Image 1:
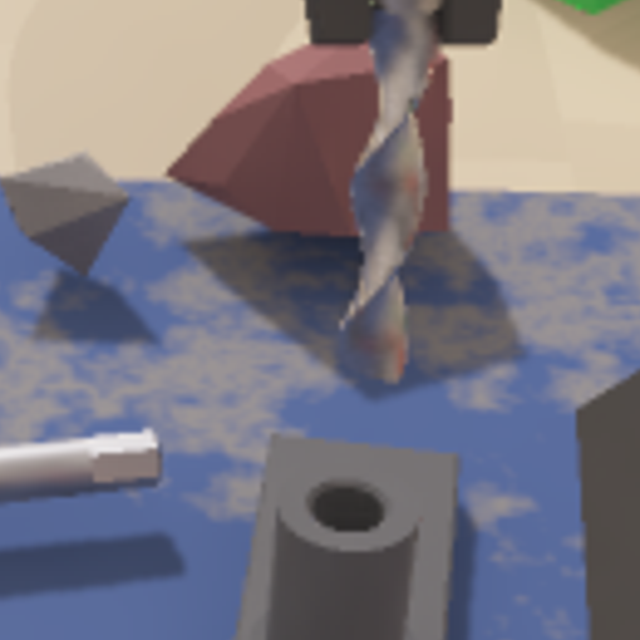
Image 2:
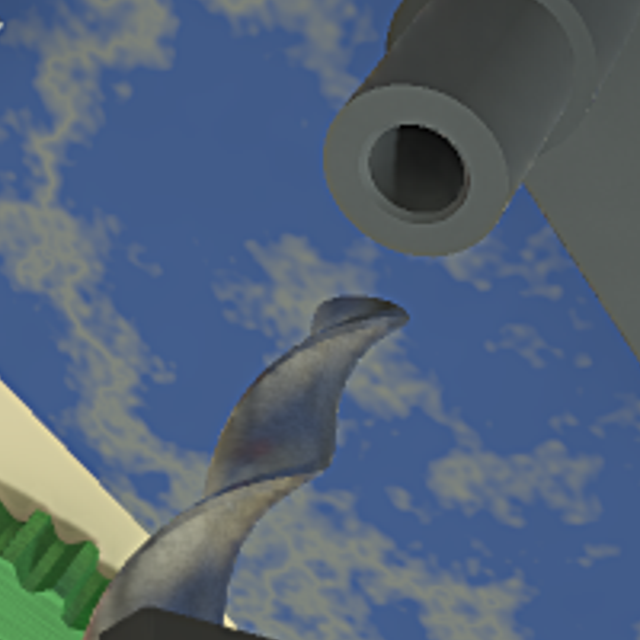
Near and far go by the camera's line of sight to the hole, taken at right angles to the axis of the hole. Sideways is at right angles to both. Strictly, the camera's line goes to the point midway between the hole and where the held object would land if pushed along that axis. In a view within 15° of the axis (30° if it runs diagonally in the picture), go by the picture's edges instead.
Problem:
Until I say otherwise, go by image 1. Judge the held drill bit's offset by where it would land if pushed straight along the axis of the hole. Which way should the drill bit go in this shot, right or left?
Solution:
It should go left.
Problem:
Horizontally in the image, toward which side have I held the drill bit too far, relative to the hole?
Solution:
The right.
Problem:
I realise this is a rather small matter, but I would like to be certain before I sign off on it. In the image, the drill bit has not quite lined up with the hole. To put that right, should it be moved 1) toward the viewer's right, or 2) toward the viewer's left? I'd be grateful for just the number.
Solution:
2
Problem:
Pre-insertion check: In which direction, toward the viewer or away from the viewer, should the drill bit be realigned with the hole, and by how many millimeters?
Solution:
Toward the viewer, 4 mm
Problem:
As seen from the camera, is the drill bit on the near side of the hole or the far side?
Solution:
far
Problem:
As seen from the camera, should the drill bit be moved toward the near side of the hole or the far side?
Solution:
near
